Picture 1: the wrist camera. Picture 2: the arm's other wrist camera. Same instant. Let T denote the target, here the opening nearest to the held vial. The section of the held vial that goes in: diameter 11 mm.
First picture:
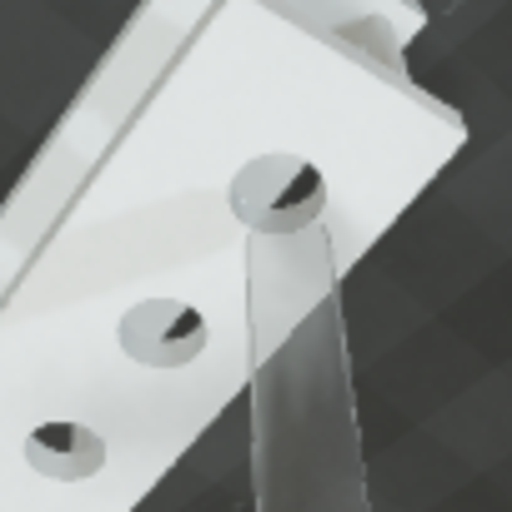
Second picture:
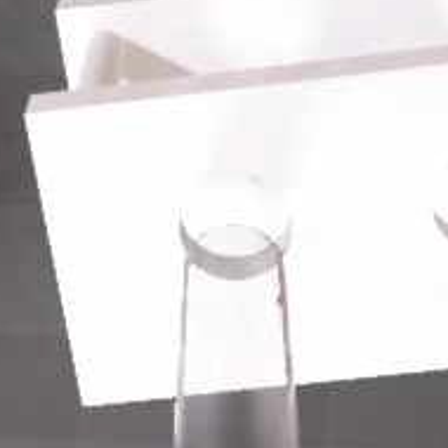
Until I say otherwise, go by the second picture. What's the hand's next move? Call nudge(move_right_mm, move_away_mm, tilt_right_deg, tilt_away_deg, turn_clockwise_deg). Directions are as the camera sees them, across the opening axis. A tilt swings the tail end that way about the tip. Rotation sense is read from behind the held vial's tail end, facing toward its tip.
nudge(0.4, 0.6, 0, 0, 0)
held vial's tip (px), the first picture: [287, 244]
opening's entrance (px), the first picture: [277, 194]
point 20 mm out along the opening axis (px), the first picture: [285, 283]
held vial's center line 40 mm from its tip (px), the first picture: [308, 469]
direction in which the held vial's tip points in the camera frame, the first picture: [0.00, -0.64, 0.77]
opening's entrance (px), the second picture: [235, 227]
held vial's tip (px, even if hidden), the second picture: [233, 268]
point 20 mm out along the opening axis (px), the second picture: [237, 310]
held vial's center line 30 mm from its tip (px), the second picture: [236, 416]
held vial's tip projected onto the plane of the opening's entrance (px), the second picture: [232, 223]
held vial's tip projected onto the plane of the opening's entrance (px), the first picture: [282, 194]
